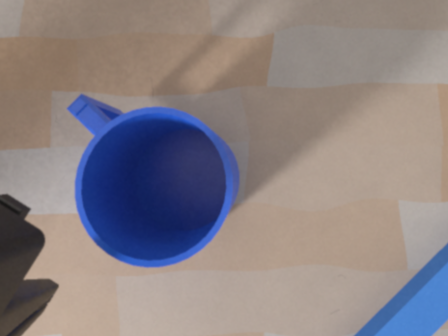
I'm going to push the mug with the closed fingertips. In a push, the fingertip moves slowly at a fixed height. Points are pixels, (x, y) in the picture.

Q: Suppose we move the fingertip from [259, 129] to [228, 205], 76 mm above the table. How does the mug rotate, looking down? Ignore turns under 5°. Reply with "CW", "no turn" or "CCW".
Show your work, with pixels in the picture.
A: In the picture, it goes mostly down.
The center of mass is at [168, 174]. Projected to the push's height, it's at [158, 175].
The push's line passes right of the center of mass.
Pushing down, right of the center of mass, turns it clockwise.
Answer: CW
